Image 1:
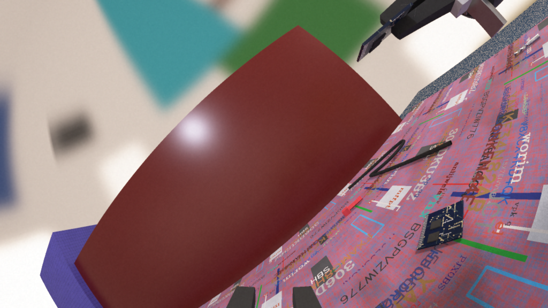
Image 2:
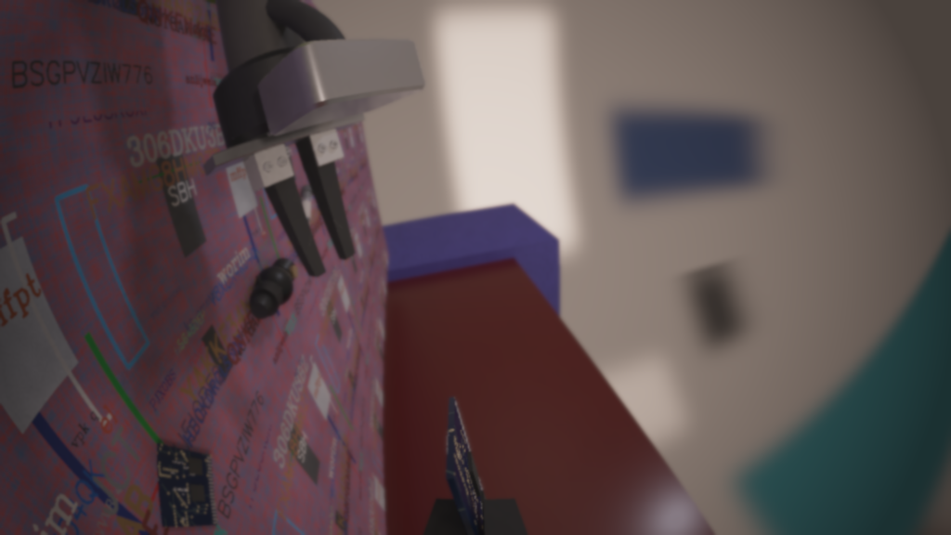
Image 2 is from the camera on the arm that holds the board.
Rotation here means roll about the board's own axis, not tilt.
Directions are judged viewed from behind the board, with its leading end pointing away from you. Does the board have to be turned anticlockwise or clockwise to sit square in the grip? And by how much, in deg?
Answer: clockwise, 14.0°

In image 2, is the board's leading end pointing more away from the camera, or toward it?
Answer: away
